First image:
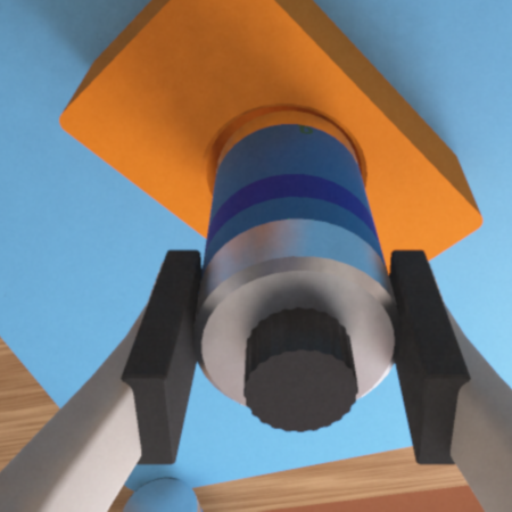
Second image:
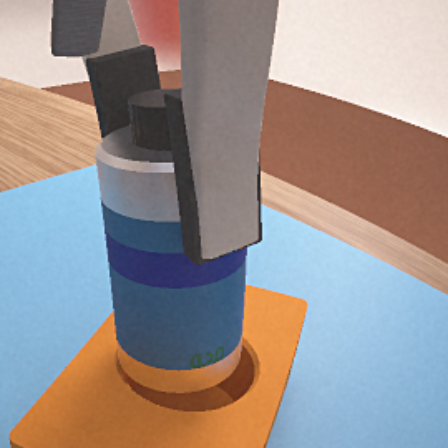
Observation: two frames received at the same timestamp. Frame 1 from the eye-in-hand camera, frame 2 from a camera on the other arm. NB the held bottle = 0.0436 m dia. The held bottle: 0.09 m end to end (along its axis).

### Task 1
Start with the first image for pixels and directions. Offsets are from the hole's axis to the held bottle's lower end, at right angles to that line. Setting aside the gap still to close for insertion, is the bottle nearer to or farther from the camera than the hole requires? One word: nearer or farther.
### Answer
nearer
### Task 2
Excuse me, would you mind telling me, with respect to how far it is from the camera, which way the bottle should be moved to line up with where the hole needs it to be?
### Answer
Farther from the camera
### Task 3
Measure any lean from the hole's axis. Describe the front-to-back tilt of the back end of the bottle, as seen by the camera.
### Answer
Leaning toward the camera
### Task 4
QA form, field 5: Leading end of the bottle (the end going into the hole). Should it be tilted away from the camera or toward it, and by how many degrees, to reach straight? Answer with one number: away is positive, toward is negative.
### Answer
-5°
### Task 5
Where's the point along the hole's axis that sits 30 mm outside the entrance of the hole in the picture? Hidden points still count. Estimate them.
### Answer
(283, 237)
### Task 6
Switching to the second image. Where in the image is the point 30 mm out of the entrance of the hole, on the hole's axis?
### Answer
(196, 288)
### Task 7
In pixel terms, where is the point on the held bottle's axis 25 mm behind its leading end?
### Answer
(178, 295)
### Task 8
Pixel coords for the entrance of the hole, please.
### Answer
(188, 359)
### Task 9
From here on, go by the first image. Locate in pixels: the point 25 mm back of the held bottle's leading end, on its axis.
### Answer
(290, 215)
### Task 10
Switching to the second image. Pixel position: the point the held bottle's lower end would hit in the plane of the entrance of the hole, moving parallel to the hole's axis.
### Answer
(178, 359)
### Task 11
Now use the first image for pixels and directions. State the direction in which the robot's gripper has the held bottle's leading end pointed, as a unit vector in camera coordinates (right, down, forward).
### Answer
[-0.04, -0.50, 0.86]
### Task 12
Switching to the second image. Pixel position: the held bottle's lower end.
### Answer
(179, 354)
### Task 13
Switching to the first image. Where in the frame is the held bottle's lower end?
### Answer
(287, 174)
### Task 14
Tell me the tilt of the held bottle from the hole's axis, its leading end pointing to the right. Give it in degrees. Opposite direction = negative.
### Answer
-2
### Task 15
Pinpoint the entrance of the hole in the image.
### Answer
(284, 178)
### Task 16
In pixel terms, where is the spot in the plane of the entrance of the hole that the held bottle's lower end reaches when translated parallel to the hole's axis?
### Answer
(287, 170)
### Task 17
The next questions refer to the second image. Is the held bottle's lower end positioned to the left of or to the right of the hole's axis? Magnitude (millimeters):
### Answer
3.4 mm left
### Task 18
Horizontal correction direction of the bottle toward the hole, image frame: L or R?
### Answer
R
